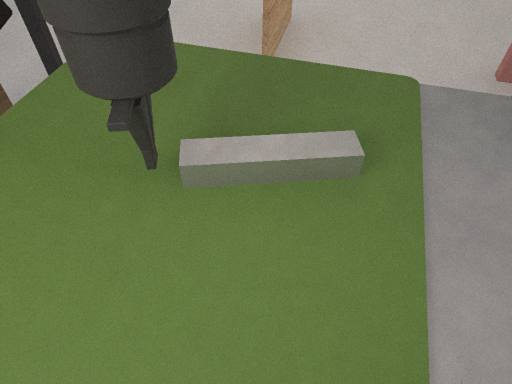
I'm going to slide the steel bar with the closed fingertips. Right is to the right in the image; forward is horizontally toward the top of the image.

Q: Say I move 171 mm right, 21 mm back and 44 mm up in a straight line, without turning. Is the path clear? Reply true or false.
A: false
